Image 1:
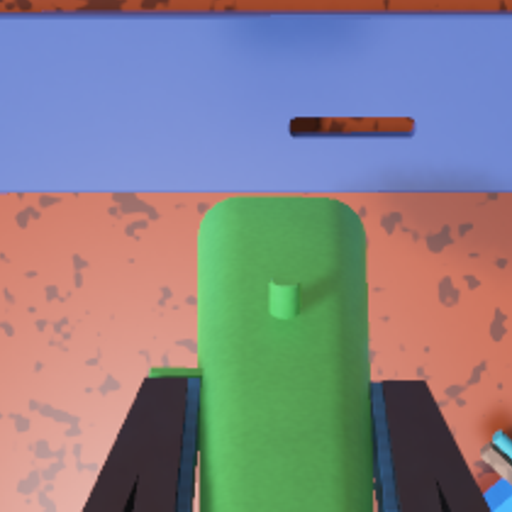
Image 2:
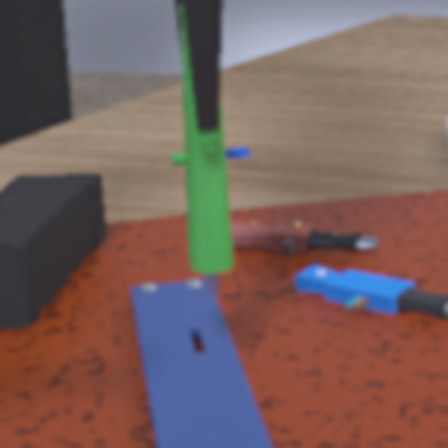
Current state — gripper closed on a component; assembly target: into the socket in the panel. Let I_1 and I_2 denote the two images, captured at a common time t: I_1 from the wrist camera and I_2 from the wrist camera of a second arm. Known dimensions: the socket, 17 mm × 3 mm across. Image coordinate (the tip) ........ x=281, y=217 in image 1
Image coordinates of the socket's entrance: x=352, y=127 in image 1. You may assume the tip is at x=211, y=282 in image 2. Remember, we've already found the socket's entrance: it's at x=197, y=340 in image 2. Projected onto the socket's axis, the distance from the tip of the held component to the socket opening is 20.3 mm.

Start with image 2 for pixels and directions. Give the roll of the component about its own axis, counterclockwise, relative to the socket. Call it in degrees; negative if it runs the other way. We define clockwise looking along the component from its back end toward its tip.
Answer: -1

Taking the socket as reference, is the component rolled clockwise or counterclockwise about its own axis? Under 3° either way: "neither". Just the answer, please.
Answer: neither

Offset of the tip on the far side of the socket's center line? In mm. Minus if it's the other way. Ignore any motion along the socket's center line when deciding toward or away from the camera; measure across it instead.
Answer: -9.2

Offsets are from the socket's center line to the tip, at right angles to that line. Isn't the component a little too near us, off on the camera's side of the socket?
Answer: Yes

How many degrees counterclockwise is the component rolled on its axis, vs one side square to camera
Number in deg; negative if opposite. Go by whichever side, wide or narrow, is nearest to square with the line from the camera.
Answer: 5

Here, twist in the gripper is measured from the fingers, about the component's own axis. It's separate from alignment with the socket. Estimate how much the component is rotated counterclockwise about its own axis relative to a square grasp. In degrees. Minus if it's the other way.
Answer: 0
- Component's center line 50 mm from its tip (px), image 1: x=285, y=440
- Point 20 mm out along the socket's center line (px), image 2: x=193, y=272
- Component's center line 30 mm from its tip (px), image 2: x=205, y=171
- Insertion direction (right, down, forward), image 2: [0.04, 0.92, 0.39]
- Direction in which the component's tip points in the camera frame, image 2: [0.04, 0.92, 0.39]
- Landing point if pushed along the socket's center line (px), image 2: x=215, y=353
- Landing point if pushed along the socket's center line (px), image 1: x=280, y=154

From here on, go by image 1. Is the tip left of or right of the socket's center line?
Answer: Left
